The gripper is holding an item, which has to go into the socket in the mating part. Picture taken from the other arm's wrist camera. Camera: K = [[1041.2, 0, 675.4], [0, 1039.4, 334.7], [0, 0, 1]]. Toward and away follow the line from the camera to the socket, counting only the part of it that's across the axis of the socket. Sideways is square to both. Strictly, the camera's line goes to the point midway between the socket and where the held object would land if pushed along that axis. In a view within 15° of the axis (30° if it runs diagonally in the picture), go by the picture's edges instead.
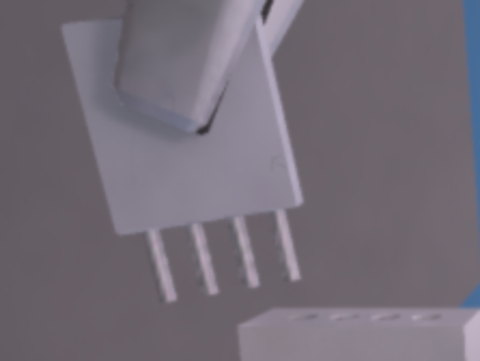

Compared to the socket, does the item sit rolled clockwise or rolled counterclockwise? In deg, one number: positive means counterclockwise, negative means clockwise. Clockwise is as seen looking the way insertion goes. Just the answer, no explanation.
12
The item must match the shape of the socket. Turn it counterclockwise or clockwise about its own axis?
Clockwise
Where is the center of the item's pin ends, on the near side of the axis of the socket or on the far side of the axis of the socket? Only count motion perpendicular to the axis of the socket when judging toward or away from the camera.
Far side
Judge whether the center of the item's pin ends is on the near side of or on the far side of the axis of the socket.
Far side
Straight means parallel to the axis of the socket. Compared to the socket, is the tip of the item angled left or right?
Right.
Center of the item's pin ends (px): (231, 290)
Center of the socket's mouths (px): (364, 316)
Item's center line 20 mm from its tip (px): (192, 133)
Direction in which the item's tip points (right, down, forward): [0.14, 0.96, 0.22]
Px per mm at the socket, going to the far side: 1.6
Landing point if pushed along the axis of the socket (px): (232, 307)
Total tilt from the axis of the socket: 8°
